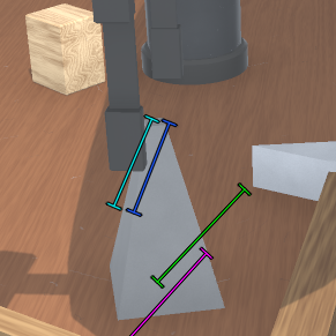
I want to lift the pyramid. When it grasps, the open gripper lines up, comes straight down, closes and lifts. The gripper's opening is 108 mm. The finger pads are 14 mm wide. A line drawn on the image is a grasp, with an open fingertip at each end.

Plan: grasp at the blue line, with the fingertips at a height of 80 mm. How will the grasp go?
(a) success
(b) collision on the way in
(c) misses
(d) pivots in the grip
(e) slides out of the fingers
a
